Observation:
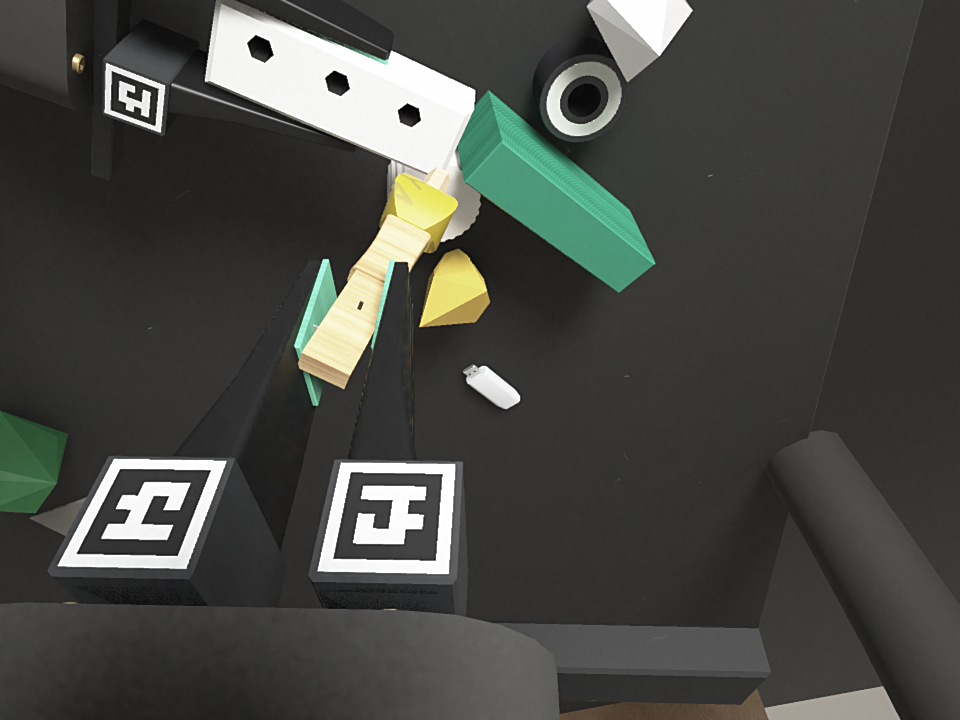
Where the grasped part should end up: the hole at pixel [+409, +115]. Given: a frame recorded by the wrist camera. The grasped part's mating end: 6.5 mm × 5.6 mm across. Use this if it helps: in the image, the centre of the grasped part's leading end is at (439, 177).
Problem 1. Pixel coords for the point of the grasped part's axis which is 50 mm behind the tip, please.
(379, 277)
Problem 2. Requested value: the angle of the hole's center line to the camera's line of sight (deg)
25°
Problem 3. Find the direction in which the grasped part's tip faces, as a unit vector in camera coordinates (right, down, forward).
[0.21, -0.64, 0.74]
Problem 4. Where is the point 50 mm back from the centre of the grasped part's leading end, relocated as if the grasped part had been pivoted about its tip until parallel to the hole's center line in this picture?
(423, 294)
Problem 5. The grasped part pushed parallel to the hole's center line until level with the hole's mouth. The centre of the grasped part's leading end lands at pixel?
(445, 133)
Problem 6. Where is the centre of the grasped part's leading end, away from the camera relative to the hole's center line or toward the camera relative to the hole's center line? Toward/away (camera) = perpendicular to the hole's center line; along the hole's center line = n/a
away
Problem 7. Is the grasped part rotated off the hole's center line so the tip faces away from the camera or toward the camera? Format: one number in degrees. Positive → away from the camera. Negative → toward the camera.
2
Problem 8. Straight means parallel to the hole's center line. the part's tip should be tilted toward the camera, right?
yes
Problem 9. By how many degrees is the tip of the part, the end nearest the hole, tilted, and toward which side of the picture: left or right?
11° to the right
